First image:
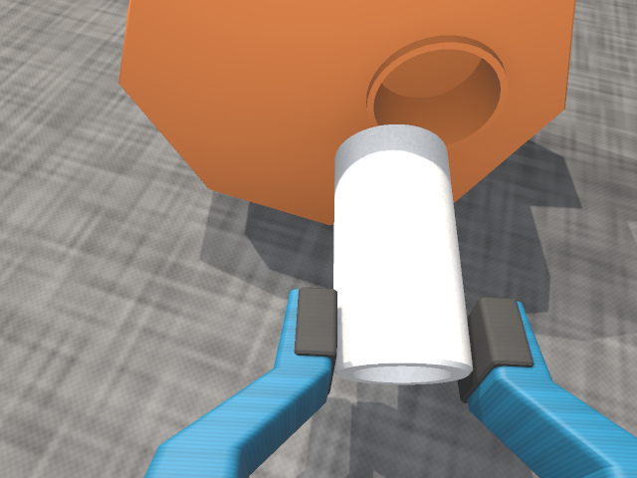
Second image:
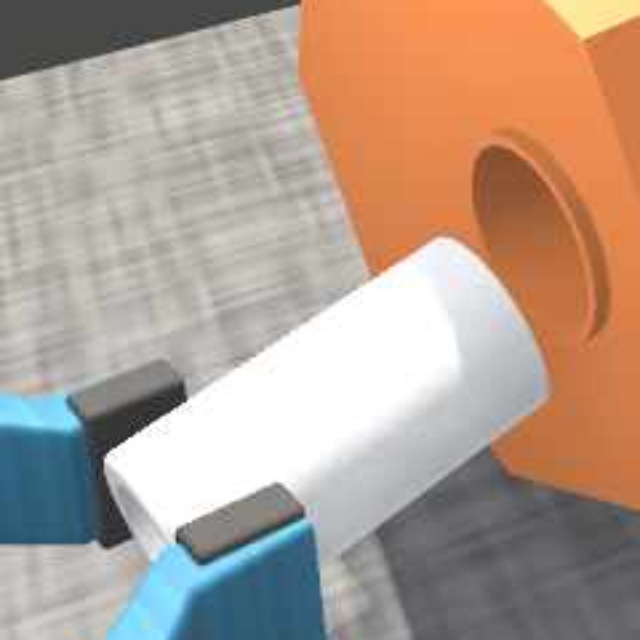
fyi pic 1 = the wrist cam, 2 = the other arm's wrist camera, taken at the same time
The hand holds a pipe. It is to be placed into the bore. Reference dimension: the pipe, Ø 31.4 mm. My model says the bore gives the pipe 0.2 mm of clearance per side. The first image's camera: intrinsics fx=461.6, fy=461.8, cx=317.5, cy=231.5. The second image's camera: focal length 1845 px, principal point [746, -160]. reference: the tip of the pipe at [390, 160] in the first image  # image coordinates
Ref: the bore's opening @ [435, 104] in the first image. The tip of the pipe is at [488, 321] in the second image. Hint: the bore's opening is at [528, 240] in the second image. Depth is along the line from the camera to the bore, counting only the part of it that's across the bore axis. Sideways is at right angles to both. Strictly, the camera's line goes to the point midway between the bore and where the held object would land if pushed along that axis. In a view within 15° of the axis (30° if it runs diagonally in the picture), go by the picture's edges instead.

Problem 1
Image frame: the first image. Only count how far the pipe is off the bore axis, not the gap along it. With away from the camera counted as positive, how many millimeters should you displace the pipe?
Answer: -13.8 mm

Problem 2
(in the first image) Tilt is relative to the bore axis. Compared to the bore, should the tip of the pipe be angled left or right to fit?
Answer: Left.

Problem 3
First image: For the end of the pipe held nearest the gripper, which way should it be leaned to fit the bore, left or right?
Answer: right

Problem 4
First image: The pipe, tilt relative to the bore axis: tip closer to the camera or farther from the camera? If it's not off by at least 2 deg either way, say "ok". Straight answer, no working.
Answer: Closer

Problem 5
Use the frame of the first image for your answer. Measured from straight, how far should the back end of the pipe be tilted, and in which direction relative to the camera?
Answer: 8°, toward the camera
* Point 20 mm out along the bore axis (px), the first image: [445, 161]
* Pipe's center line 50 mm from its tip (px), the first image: [399, 335]
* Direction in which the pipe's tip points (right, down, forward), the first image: [0.03, -0.90, 0.44]
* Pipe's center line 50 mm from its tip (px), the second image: [212, 512]
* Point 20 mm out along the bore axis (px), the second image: [417, 297]
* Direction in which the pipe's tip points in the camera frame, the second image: [0.73, -0.42, 0.53]
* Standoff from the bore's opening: 4.3 mm
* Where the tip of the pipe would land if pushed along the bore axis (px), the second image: [510, 309]
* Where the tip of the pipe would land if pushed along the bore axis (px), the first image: [389, 149]

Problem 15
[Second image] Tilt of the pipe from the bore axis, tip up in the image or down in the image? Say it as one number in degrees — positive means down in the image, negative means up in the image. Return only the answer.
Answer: -7

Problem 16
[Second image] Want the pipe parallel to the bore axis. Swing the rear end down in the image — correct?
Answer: No

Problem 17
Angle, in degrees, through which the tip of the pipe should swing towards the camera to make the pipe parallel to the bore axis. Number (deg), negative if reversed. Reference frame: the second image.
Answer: -4
